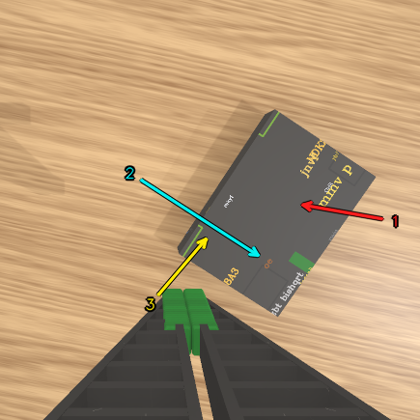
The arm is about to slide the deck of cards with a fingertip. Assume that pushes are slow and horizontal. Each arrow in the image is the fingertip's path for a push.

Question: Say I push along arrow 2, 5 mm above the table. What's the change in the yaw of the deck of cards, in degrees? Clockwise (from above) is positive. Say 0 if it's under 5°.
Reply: -42
